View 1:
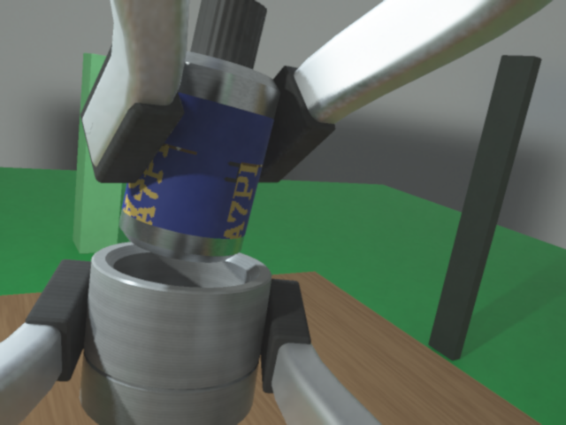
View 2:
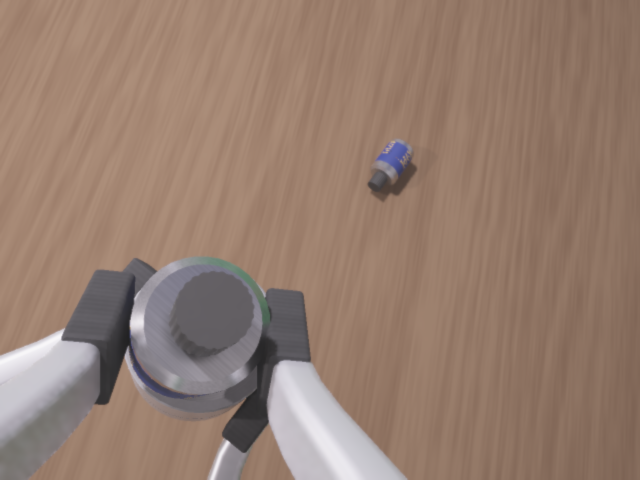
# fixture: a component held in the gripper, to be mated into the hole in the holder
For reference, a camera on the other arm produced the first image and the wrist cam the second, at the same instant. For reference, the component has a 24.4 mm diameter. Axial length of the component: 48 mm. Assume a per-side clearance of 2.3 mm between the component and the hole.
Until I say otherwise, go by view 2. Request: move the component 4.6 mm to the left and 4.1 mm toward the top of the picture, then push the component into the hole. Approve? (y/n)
No. That move goes the wrong way. Tilt the component's rear end 4° to the left and 4° toward the top of the picture, pivoting on its leading end. Shift the component 4.6 mm to the right and 4.1 mm toward the top of the picture. Then guide it straight in.
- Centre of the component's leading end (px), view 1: (179, 245)
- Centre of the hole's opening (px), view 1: (185, 262)
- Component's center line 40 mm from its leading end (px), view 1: (225, 43)
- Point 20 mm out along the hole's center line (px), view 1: (196, 169)
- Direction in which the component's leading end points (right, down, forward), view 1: [-0.25, 0.96, 0.15]
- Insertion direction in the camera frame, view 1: [-0.15, 0.98, 0.15]
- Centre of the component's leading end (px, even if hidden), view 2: (183, 344)
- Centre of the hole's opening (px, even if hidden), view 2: (203, 332)
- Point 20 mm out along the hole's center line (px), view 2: (209, 313)
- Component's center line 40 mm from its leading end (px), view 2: (208, 317)
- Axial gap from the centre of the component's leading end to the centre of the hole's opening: 5.1 mm
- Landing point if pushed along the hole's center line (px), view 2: (182, 348)
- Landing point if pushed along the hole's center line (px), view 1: (176, 269)
